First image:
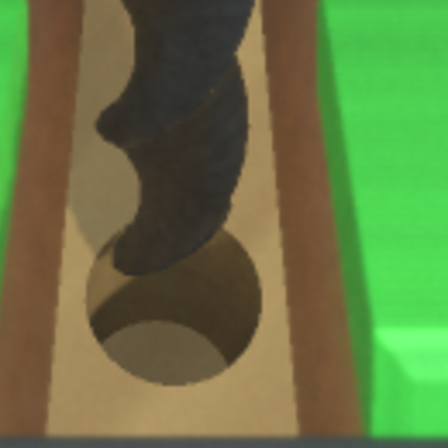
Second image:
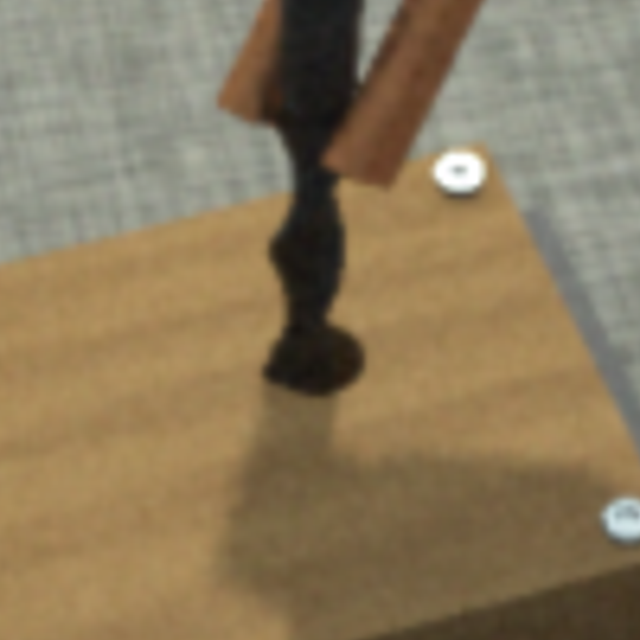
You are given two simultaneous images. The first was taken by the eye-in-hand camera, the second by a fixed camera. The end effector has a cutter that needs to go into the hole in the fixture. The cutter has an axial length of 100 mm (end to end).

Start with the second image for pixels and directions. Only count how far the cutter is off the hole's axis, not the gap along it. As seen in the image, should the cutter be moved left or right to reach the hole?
Right
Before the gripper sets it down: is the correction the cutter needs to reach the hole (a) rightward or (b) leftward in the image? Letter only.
a
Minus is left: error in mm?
-2.3 mm
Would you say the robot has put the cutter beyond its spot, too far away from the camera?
No
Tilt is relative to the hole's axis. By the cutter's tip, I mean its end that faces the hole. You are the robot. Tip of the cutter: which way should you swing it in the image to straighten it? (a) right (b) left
a
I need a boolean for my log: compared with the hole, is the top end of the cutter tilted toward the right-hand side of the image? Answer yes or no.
yes
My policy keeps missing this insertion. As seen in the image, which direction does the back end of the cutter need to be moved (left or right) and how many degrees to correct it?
Left, 2 degrees
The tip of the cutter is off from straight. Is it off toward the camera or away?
away
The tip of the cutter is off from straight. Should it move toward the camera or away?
toward
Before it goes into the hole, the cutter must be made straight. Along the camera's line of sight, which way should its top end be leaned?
Away from the camera
